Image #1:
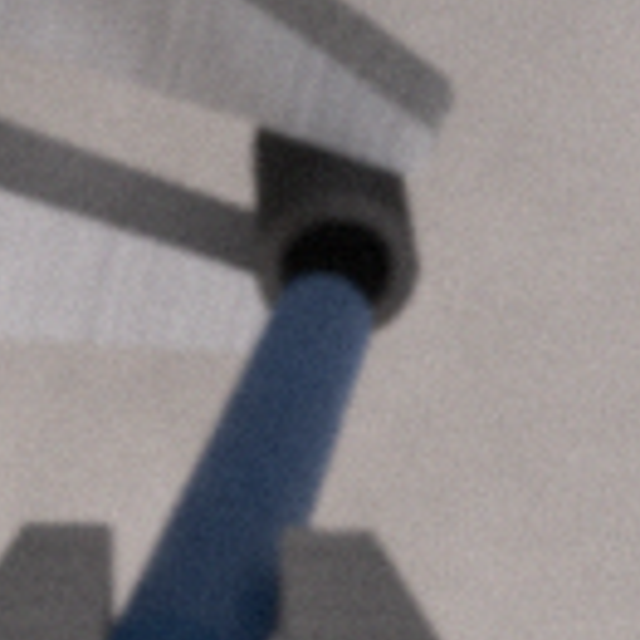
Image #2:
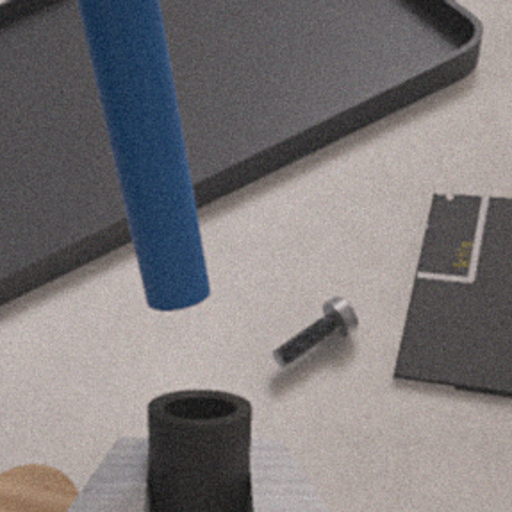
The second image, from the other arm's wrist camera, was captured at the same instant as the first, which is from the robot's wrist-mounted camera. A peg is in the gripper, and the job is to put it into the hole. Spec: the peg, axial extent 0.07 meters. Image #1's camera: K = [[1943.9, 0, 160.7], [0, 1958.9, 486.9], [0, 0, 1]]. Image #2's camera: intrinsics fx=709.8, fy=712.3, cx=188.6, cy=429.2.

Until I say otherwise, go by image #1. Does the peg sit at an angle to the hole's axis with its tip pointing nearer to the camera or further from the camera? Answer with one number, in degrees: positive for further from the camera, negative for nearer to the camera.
14

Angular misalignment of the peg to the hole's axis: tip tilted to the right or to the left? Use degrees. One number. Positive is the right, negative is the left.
8

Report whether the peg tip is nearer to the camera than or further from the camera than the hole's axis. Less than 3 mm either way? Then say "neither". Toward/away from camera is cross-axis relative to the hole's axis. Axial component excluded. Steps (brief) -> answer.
Image #1: tip at (321, 325), hole at (336, 270)
Image #2: tip at (178, 296), hole at (199, 406)
Let g be the gap along the axis, d the offset away from image #1's camera, and s the offset to the right in image #1
s ≈ -1.8 mm
In image #1 it looks 4.6 mm out along the axis: 0.47 g + 0.88 d + 0.01 s = 4.6
In image #2 it looks 14.9 mm out along the axis: 0.94 g + 0.11 d + 0.32 s = 14.9
Solving: g = 16.9 mm, d = -3.8 mm
=> nearer
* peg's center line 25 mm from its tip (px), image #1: (282, 419)
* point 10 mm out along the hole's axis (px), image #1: (341, 322)
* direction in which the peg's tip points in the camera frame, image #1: [0.19, -0.36, 0.91]
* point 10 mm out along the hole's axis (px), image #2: (200, 340)
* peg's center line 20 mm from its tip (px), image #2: (147, 145)
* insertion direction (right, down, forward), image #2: [0.00, 0.93, 0.37]
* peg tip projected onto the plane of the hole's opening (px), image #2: (179, 412)
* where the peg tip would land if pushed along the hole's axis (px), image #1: (314, 236)

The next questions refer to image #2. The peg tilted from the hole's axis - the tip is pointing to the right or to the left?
right
